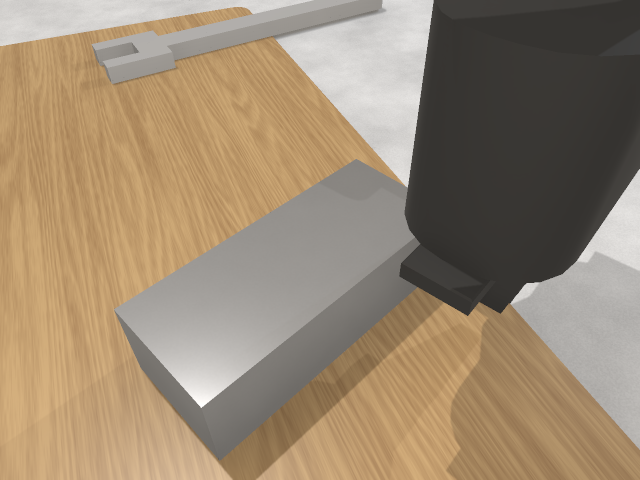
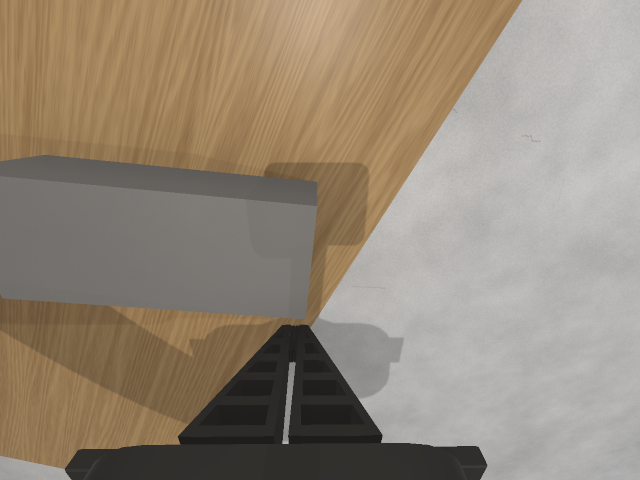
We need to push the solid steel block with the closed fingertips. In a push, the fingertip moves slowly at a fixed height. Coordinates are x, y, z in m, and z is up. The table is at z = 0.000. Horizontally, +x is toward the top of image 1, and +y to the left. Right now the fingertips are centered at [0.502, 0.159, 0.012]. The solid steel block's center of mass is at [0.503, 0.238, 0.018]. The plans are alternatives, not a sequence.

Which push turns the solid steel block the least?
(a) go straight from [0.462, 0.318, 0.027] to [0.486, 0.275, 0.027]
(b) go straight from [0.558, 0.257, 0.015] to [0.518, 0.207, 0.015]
(a)
